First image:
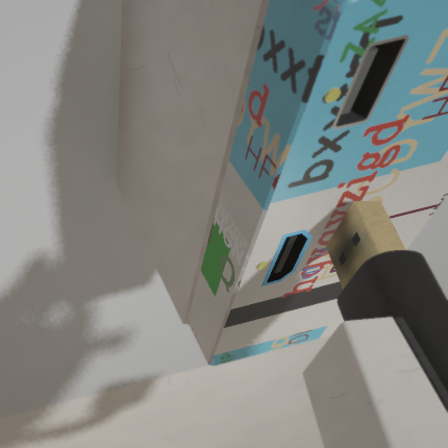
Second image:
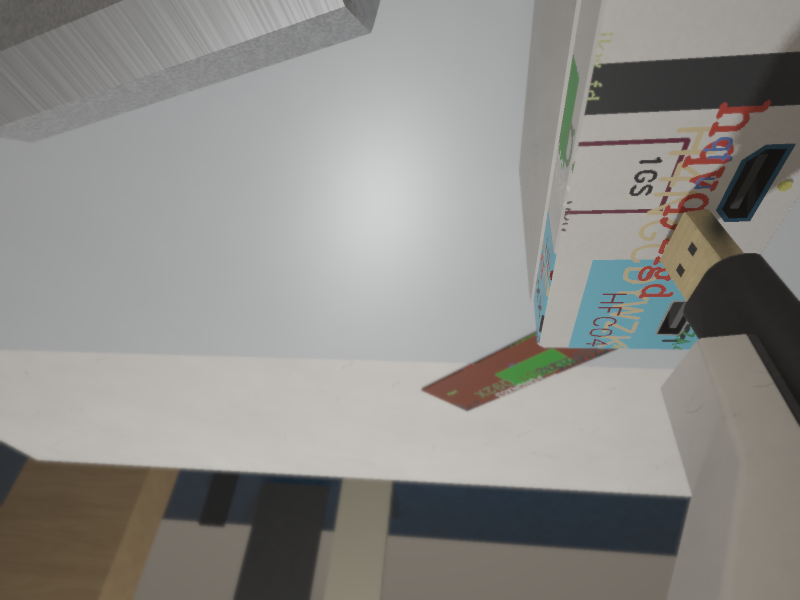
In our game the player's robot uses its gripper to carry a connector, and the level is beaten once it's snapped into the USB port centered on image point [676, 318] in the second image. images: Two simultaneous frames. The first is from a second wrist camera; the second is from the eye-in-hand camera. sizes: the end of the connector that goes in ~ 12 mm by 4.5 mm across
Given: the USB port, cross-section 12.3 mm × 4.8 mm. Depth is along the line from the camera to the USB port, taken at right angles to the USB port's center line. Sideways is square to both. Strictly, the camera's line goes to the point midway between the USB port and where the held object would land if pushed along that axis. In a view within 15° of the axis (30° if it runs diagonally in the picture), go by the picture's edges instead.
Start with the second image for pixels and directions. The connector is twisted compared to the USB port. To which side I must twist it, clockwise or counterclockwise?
Counterclockwise
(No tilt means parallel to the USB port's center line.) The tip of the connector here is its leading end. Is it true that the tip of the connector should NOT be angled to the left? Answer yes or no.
yes
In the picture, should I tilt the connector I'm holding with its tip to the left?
No
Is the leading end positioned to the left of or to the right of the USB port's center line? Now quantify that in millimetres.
right, 5.5 mm
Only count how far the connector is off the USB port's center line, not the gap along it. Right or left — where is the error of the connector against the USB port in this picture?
Right
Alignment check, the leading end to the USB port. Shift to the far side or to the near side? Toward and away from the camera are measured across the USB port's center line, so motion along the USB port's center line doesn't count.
far side
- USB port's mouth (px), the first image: (367, 85)
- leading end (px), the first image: (351, 224)
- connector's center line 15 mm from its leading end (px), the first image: (383, 294)
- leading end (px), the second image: (682, 235)
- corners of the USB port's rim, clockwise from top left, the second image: (673, 301), (697, 301), (678, 334), (656, 333)
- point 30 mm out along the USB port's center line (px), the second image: (715, 449)
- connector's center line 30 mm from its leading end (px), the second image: (788, 381)
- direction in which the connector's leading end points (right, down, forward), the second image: [-0.15, -0.77, 0.62]
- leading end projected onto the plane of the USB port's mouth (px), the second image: (679, 227)
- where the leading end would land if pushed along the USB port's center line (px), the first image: (344, 215)
